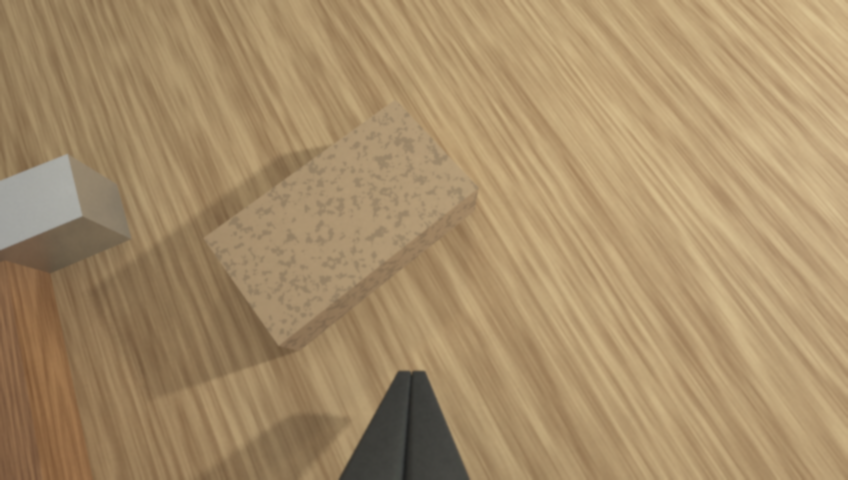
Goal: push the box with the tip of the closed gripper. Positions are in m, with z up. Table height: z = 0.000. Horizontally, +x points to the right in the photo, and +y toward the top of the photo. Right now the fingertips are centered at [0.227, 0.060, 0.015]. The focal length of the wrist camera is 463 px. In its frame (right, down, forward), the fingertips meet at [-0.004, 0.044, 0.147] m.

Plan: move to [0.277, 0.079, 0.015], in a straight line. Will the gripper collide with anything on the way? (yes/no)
no
